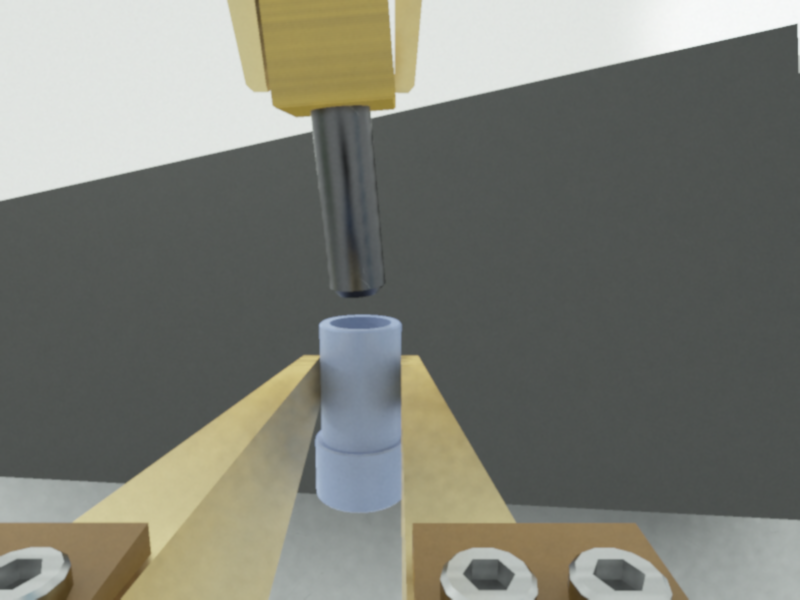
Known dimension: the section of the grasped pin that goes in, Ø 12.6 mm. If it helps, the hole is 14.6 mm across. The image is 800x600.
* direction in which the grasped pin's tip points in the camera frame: [0.08, 0.97, 0.24]
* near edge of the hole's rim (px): (360, 329)

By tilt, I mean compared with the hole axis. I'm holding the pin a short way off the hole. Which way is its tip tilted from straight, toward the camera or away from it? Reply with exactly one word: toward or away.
away

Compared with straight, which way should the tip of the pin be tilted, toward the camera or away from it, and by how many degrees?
Toward the camera, 4°

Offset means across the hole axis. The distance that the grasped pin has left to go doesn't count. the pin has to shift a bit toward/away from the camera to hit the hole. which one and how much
away, 3.2 mm

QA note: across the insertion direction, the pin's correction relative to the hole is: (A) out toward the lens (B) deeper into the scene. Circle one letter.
B
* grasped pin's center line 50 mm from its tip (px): (335, 57)
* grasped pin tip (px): (358, 293)
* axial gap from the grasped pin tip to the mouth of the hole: 7.4 mm
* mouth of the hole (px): (360, 322)
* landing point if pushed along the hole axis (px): (358, 325)
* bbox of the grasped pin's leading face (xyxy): [339, 289, 377, 298]

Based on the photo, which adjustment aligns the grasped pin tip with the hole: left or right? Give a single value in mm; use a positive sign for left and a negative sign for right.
-0.4

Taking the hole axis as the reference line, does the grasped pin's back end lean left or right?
left

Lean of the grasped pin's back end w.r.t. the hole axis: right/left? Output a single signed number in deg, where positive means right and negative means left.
-5
